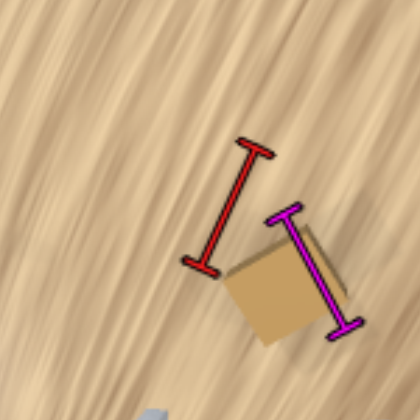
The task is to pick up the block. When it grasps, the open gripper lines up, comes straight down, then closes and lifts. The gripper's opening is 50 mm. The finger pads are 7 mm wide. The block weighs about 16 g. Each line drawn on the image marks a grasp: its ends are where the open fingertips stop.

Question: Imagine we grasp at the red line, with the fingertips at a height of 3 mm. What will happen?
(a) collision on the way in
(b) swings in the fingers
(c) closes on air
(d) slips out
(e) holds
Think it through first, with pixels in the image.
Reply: Open fingertips: [200, 267] and [255, 148]
Way in: clear.
Between the pads: nothing. They close 6 mm to the side of it.
Answer: c
